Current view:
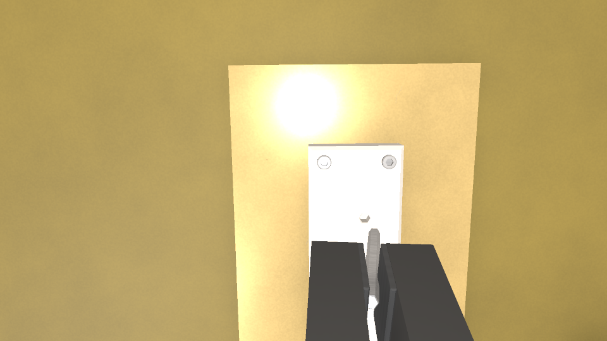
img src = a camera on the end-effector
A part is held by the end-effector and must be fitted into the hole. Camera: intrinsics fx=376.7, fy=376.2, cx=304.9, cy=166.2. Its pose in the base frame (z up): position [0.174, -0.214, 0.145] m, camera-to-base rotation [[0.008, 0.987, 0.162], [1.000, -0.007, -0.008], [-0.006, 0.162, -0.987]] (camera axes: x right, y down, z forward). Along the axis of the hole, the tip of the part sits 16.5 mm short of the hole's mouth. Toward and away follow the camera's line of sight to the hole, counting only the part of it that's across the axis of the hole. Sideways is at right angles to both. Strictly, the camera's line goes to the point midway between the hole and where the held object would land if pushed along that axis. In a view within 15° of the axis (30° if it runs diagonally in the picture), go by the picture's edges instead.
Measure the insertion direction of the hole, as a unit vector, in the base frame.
[0.00, 0.00, -1.00]
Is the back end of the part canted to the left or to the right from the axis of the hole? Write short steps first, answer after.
Tip at [374, 232]
30 mm back along its center line: [371, 276]
If it were straight, that would be at [396, 275]
The difference has a component of 22.3 px to the left
At about 4.22 px/mm, that's 22.3 / 4.22 = 5.3 mm
Its back end leans asin(5.3 / 30) = 10° that way, so its tip points to the right
Answer: Left
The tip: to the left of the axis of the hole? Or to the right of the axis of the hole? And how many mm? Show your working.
Tip at [374, 232], hole at [365, 218]
Gap along the axis ≈ 16.5 mm
Pushed straight in, it lands at [366, 217]
Its miss has a component of 1.5 px to the right
Scale that way ≈ 2.8 px/mm
Offset = 1.5 / 2.8 = 0.5 mm
Answer: 0.5 mm right
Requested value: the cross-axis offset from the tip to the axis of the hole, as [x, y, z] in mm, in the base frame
[0.4, -0.4, 0.0]
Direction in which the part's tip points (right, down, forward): [0.20, -0.18, 0.96]
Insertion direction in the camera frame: [0.01, -0.16, 0.99]
